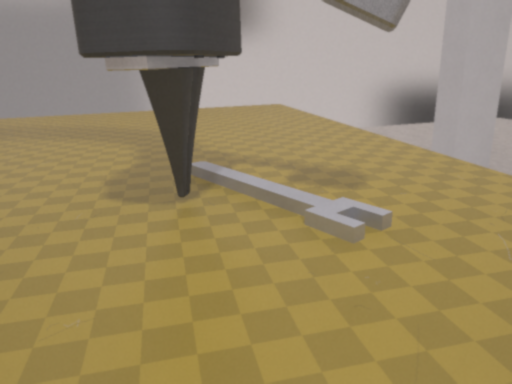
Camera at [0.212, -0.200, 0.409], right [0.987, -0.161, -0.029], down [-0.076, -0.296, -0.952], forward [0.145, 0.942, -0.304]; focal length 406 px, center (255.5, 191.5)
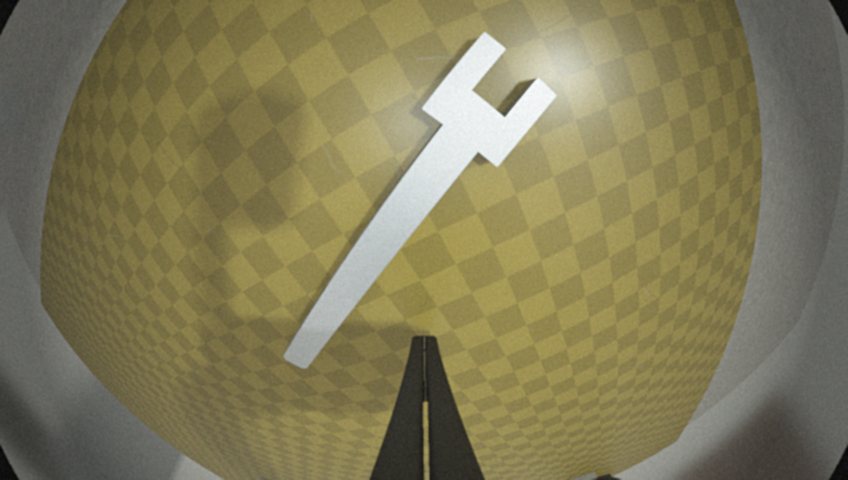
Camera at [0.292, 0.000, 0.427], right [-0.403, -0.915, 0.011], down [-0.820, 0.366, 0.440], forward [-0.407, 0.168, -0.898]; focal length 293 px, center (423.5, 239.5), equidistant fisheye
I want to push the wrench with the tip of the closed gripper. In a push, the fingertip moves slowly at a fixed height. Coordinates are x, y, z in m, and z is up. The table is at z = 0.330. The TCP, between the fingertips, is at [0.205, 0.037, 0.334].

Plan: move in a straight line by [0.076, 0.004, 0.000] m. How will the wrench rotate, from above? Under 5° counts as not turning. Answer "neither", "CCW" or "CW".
CW

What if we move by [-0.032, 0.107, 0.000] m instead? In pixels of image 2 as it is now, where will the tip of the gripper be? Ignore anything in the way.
[293, 407]

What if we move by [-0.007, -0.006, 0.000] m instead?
[443, 344]

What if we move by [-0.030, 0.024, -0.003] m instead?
[405, 380]

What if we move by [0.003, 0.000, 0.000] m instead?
[421, 333]
